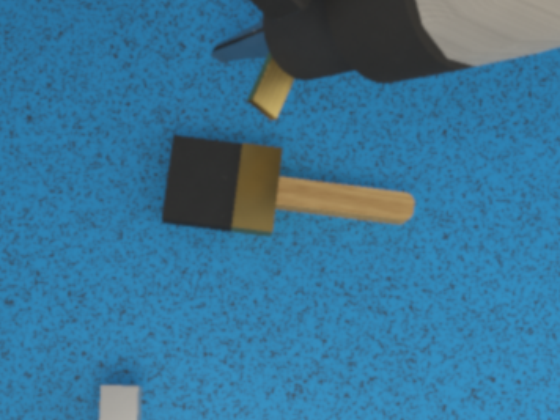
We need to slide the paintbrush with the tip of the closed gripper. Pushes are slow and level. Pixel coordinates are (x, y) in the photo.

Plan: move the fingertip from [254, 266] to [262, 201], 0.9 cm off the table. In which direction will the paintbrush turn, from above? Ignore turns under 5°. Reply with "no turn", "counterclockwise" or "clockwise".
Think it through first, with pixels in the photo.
In the photo, it goes mostly up.
The center of mass is at [263, 191].
The push's line passes through the center of mass.
Pushing up, through the center of mass, slides it with almost no turn.
Answer: no turn
